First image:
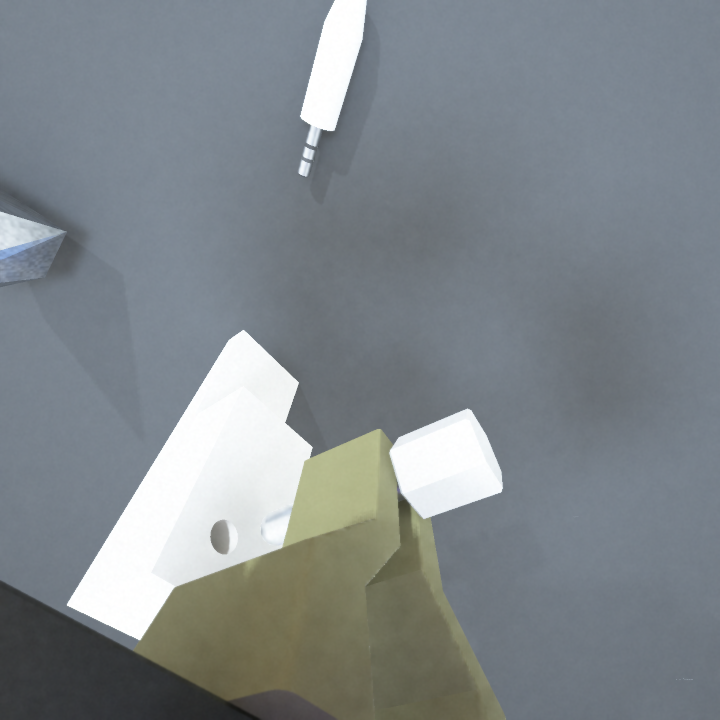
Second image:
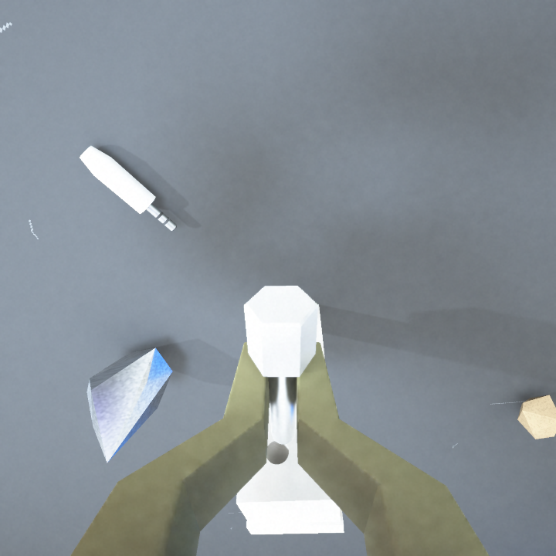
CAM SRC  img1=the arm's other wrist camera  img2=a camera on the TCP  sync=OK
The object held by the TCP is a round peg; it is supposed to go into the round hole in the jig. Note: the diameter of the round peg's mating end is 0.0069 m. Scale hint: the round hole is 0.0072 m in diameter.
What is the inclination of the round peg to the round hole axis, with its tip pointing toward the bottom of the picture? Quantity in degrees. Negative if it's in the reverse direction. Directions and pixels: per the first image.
0.2
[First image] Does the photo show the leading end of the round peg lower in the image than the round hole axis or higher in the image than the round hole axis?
lower
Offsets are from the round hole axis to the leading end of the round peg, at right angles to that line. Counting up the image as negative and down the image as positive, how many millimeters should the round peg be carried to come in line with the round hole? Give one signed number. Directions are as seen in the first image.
-2.1 mm
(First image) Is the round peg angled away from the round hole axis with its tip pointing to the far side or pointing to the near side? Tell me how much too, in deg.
near side, 9.2°
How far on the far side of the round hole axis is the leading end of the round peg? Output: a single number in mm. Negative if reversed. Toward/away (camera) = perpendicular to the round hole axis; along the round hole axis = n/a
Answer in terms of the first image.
2.2
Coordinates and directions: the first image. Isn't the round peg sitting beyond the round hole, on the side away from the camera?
Yes
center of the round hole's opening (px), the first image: (224, 536)
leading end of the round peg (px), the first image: (264, 532)
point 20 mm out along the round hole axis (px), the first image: (290, 510)
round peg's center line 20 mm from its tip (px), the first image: (345, 501)
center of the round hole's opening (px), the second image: (277, 452)
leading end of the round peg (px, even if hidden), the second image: (283, 437)
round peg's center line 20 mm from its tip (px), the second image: (282, 393)
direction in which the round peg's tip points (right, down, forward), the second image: [0.02, 0.83, 0.56]
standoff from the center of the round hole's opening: 9.4 mm
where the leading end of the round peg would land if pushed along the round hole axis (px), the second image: (287, 451)
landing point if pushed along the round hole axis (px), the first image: (234, 543)
